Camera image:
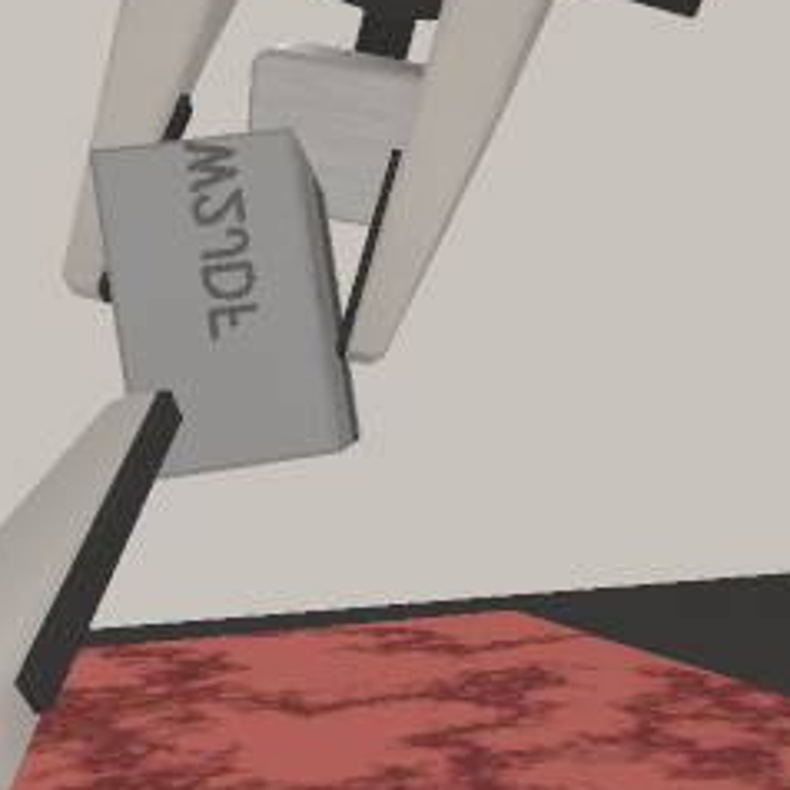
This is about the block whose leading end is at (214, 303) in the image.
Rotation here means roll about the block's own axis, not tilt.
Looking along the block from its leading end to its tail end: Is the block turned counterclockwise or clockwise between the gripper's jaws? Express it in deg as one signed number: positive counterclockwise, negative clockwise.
21.6

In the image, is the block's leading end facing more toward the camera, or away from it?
toward

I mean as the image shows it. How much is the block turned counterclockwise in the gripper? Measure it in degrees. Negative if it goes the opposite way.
21.6

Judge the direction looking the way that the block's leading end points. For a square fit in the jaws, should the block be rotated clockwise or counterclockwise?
counterclockwise

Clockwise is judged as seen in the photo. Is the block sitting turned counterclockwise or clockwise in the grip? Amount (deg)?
counterclockwise, 21.6°
